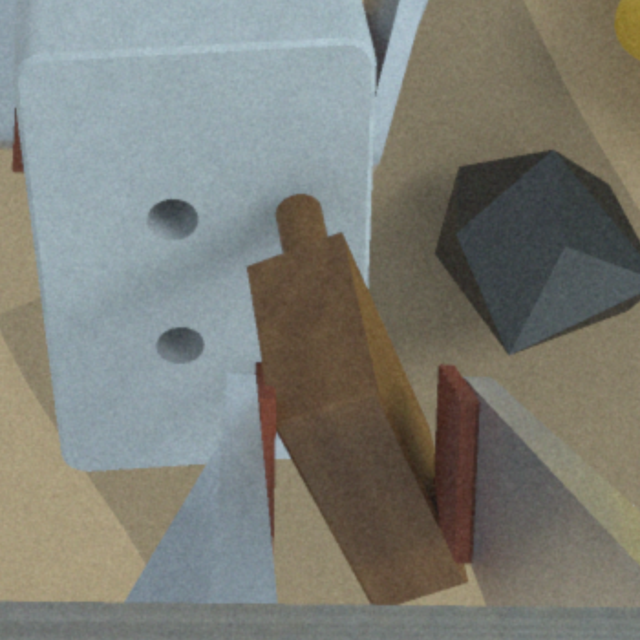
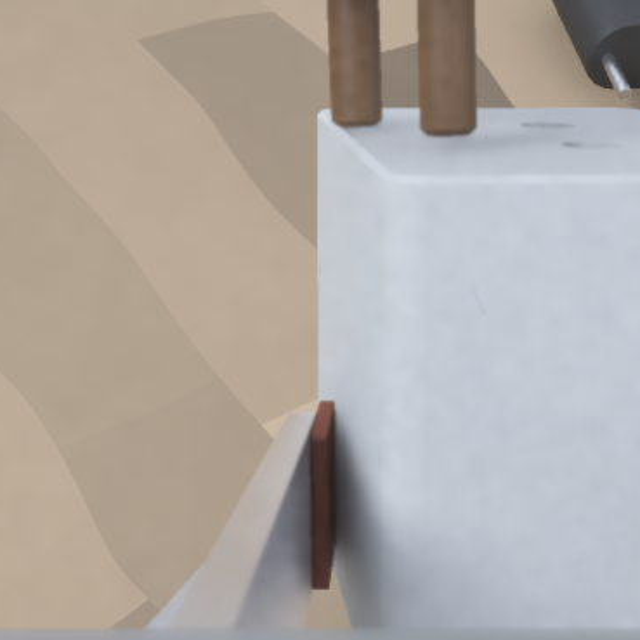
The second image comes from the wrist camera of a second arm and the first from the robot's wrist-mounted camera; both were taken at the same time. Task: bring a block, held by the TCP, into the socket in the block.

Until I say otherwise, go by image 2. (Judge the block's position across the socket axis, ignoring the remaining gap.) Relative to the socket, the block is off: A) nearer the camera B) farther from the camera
A
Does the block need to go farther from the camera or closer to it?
Farther from the camera, by 5.0 mm.
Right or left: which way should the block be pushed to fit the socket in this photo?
It should be pushed to the right.
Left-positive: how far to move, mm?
-15.7 mm
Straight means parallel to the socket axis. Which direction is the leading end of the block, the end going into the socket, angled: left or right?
right
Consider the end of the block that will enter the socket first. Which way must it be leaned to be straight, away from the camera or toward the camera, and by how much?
Away from the camera, 2°
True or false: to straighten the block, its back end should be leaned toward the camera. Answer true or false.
true
